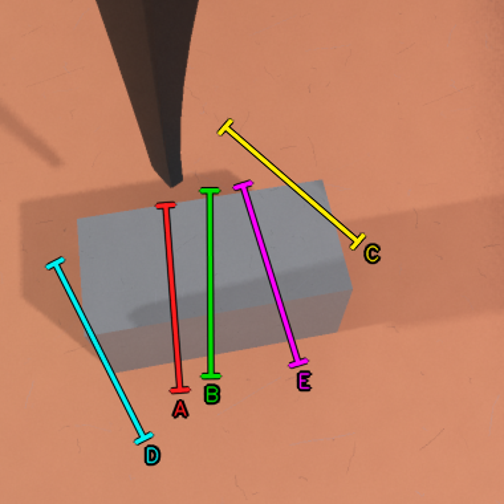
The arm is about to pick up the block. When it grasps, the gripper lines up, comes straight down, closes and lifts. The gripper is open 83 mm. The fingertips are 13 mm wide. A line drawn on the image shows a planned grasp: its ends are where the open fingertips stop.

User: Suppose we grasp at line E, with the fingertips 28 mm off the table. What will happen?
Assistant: It's held firmly, and lifts cleanly.
